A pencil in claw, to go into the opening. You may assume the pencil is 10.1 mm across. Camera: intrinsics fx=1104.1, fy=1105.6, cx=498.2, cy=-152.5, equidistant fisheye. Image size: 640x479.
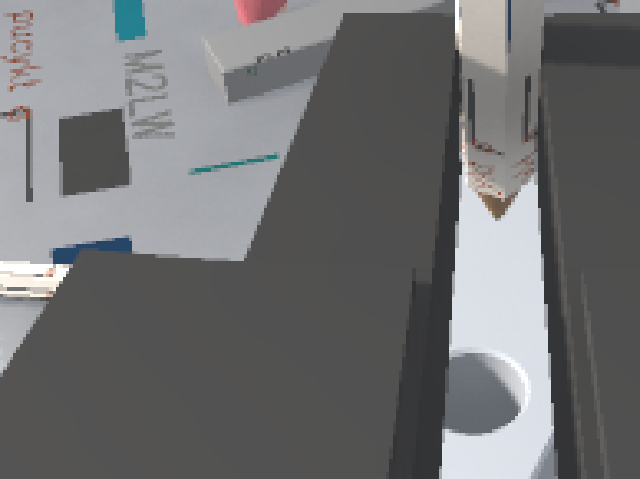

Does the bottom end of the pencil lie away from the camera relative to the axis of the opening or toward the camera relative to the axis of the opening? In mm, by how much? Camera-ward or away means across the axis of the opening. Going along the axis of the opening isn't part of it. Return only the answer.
Away, 3.9 mm
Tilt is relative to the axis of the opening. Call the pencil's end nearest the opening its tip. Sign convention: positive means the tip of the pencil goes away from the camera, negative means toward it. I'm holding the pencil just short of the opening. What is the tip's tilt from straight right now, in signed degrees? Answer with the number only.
21
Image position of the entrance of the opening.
(474, 390)
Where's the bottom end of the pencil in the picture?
(497, 217)
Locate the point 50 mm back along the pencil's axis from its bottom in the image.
(498, 37)
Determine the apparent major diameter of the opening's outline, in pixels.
103 px
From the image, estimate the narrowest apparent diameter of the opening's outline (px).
81 px
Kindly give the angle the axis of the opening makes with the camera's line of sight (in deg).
35°
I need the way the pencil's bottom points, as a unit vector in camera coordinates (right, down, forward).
[0.00, 0.67, 0.74]
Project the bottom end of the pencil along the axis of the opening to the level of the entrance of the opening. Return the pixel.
(497, 371)
